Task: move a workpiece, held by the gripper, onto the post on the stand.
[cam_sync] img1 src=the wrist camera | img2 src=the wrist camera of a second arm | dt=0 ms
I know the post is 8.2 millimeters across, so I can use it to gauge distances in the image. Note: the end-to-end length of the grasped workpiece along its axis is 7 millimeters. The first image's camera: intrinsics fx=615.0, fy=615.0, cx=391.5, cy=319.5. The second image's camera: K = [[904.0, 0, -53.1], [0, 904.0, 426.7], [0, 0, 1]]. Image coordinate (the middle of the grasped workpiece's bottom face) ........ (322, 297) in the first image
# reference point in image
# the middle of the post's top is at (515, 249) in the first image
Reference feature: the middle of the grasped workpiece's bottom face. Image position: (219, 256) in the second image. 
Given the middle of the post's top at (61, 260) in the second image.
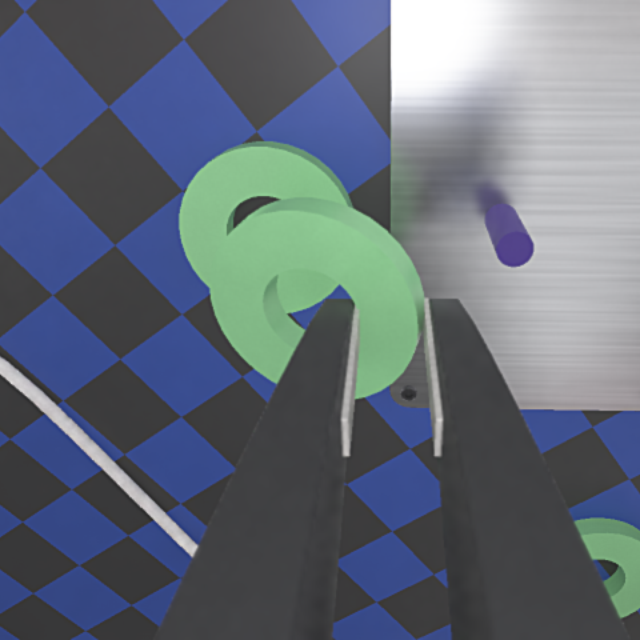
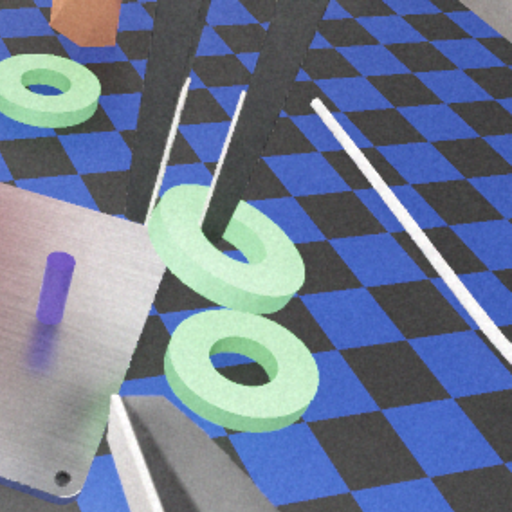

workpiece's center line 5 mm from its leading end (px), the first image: (313, 309)
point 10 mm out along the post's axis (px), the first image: (523, 266)
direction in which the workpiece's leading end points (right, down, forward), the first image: [0.26, -0.53, 0.81]
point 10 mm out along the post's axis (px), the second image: (67, 232)
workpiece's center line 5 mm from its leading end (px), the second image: (229, 242)
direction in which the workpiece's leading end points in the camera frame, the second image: [-0.34, 0.61, 0.72]
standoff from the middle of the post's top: 12.0 mm
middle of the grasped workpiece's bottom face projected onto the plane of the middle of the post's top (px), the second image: (205, 290)
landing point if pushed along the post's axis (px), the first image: (328, 274)
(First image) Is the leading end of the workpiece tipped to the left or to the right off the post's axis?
right
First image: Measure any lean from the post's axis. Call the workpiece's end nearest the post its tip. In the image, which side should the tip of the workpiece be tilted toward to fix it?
Left
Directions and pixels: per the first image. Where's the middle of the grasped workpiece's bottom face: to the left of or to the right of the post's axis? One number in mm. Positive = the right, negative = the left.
-40.9
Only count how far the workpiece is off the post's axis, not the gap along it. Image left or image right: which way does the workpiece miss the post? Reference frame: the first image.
Image left
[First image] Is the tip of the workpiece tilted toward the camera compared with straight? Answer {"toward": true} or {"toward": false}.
{"toward": true}
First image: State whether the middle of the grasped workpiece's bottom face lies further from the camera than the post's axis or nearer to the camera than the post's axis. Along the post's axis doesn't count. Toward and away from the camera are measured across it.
further
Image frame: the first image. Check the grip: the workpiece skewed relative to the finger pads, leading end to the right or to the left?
right
